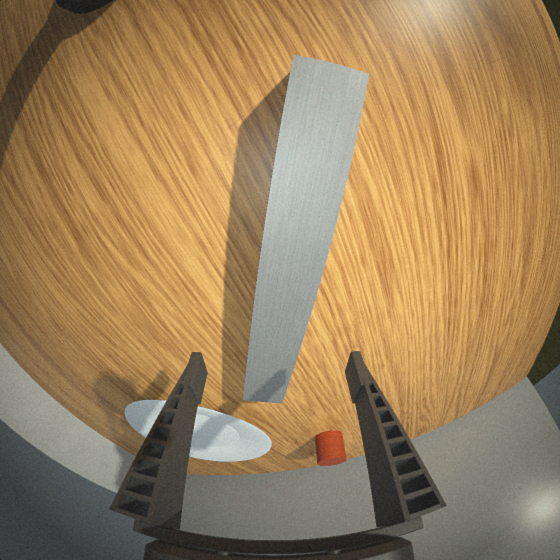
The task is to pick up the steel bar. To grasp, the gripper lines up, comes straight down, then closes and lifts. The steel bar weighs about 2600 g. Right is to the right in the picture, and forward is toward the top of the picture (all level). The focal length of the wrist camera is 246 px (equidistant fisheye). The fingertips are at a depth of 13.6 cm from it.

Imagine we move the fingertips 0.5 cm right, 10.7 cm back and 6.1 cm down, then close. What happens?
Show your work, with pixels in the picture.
Open fingertips: (242, 383) and (321, 382)
Their height above the table: 1.0 cm
Way in: clear.
The fingers overlap it by 2.2 cm from their tips.
Width at the pads: 4.0 cm
Once gripped, the pads press on it head-on.
Weight: about 2600 g
Center of mass: (286, 277), 13.3 cm horizontally from the middle of where it's gripped
That's more twist than the pads can resist.
Answer: It swings in the fingers, since they grip too far from its center of mass.

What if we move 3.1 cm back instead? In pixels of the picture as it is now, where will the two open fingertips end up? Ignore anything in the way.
(214, 391) and (338, 390)

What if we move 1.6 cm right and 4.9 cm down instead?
(239, 312) and (352, 310)

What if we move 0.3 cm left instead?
(200, 362) and (342, 362)
